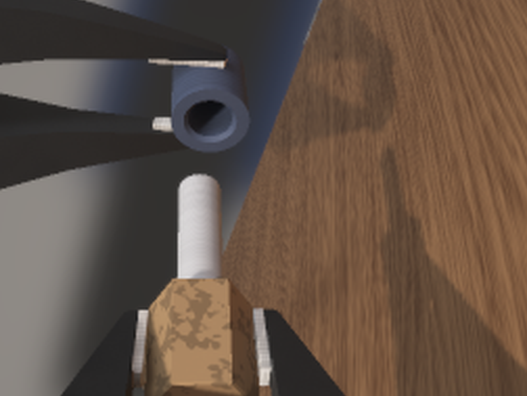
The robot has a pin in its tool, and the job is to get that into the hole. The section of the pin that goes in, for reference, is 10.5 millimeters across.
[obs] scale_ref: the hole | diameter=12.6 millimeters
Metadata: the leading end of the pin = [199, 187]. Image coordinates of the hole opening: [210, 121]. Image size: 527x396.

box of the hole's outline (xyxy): [188, 103, 232, 138]
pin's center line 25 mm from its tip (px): [200, 260]
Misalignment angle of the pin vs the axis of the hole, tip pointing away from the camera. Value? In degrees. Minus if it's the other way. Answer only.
0
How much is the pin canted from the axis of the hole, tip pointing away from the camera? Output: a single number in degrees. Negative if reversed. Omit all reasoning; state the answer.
0
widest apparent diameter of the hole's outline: 44 px
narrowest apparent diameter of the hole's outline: 35 px
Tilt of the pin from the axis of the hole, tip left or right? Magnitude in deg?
0°
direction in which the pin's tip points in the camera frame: [0.00, -0.74, 0.67]
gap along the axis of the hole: 27.2 mm
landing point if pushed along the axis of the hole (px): [198, 123]
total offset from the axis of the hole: 3.3 mm
